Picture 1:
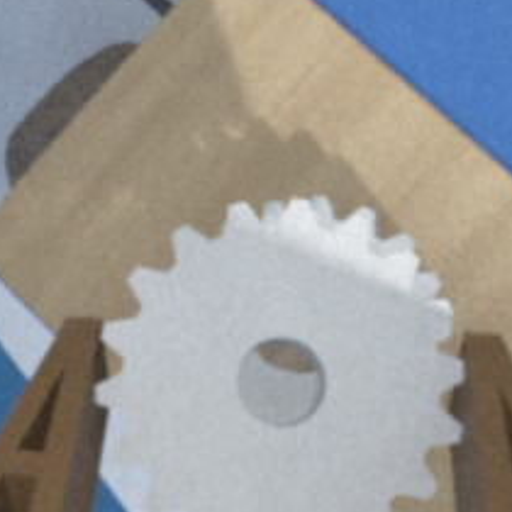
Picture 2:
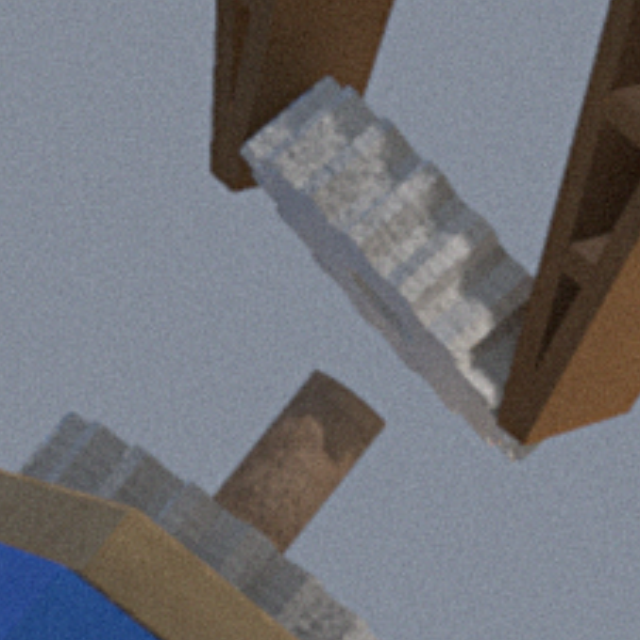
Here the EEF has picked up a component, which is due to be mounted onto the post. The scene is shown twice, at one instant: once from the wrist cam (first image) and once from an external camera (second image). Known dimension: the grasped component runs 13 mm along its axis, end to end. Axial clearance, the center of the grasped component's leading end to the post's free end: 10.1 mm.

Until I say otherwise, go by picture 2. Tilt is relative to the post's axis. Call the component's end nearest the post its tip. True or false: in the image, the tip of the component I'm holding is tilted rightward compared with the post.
False
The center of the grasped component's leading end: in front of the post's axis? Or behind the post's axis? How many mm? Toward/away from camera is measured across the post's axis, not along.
in front, 6.3 mm
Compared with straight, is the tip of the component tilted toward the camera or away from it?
The tip is tilted 4° away from the camera.
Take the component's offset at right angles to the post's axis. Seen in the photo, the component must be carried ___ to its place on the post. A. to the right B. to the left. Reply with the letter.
A
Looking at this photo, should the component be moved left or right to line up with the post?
It should be moved right.
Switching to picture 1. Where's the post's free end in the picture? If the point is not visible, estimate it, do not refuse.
(288, 335)
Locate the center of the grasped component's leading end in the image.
(277, 384)
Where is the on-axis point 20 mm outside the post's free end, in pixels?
(268, 331)
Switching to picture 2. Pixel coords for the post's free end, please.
(350, 398)
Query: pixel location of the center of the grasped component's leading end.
(380, 305)
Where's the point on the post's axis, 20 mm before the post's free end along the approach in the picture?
(452, 270)
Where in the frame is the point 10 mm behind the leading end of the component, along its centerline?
(444, 251)
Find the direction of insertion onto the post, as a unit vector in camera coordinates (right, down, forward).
[-0.58, 0.77, -0.28]
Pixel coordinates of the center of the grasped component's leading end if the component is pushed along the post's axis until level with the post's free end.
(328, 371)
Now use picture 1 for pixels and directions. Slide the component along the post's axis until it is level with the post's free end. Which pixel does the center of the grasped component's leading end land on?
(286, 383)
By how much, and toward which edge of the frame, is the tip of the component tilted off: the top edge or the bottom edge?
2° toward the bottom edge
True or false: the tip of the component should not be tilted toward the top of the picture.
False
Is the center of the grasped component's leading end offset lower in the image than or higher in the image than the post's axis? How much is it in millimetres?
lower, 7.5 mm
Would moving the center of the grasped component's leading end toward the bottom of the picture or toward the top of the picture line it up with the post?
up
